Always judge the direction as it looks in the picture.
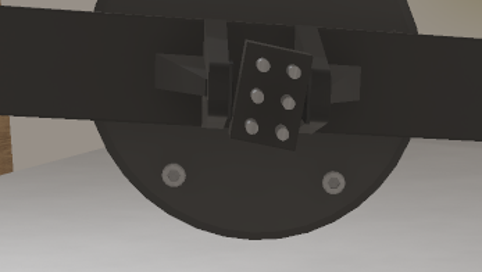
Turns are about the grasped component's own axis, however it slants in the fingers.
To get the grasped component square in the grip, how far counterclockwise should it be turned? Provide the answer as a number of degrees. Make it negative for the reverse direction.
9
